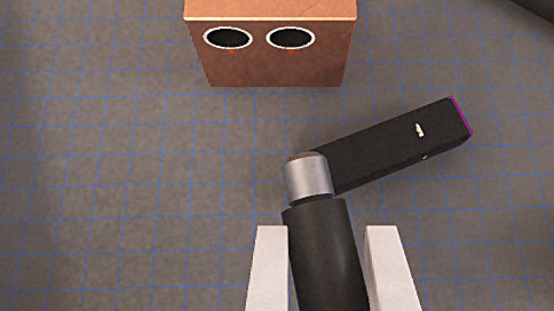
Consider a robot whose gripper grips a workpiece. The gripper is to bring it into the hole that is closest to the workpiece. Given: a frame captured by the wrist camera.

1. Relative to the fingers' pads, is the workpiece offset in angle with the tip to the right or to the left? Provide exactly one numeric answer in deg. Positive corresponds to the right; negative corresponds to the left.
-11

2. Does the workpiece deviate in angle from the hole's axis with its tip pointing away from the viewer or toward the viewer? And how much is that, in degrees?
away, 1°

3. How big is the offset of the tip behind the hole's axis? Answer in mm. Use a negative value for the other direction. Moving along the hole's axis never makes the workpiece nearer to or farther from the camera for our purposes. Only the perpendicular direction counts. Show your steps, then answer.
Tip at (302, 156), hole at (290, 38)
Gap along the axis ≈ 38.8 mm
Pushed straight in, it lands at (301, 32)
Its miss has a component of 5.3 px toward the viewer
Scale that way ≈ 1.47 px/mm
Offset = 5.3 / 1.47 = 3.6 mm
Final answer: -3.6

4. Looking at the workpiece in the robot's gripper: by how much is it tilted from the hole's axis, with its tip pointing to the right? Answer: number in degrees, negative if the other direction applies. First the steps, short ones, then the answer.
Tip at (302, 156)
30 mm back along its center line: (326, 269)
If it were straight, that would be at (303, 272)
The difference has a component of 23.3 px to the right
At about 3.92 px/mm, that's 23.3 / 3.92 = 5.9 mm
Its tail end leans asin(5.9 / 30) = 11° that way, so its tip points to the left
Final answer: -11

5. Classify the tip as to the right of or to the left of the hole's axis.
right

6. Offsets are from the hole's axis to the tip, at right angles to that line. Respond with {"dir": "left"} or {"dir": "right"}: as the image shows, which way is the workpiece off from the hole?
{"dir": "right"}

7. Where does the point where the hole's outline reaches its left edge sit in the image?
(269, 38)

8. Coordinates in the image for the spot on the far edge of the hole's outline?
(290, 47)

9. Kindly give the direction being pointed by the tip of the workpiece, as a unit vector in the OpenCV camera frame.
[-0.20, -0.89, 0.41]

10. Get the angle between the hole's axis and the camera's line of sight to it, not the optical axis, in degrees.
63°

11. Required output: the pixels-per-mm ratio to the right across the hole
3.2

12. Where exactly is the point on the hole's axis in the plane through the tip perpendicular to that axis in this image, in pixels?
(290, 159)

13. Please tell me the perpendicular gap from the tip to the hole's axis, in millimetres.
5.0 mm
